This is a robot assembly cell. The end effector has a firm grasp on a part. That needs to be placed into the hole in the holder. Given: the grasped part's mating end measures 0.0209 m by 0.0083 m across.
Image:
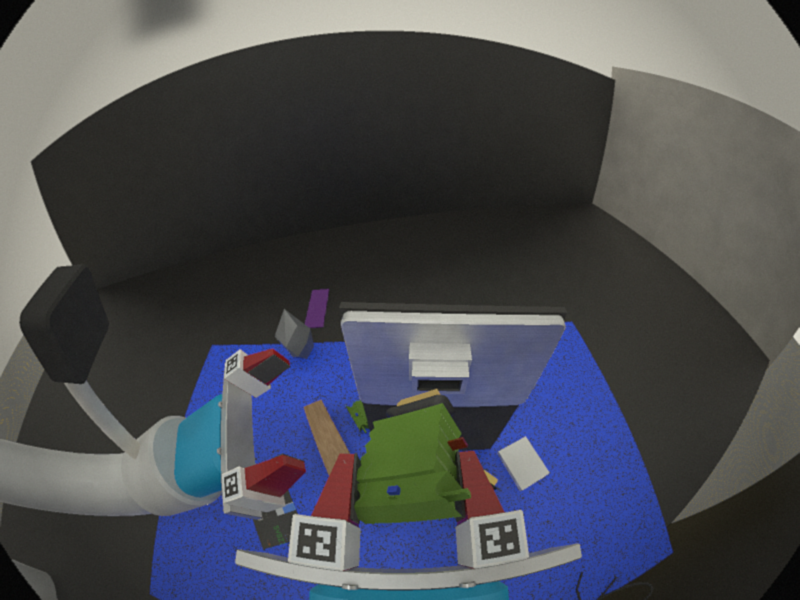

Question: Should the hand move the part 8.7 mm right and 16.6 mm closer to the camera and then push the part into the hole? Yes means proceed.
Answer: No. That move goes the wrong way. Swing the part's rear end 5 degrees right and 19 degrees farther from the camera, pivoting on its tip. Twist it 30 degrees clockwise, as seen from its rear end. Shift the part 8.7 mm right and 16.6 mm farther from the camera. Then slide it straight in.
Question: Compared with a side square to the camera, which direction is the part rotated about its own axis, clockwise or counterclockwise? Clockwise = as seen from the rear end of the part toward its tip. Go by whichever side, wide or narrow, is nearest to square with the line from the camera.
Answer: counterclockwise
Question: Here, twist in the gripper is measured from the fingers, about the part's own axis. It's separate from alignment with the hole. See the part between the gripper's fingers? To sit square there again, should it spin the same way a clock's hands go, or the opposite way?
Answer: It should spin the same way as a clock's hands, by 28°.
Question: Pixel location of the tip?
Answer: (422, 400)
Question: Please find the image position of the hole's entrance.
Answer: (439, 385)
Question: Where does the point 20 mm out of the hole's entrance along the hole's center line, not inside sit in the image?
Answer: (440, 418)
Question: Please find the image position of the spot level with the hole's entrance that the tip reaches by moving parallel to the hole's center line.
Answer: (422, 368)
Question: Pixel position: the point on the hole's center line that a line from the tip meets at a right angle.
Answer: (439, 415)
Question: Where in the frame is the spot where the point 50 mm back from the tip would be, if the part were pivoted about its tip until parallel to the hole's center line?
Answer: (418, 506)
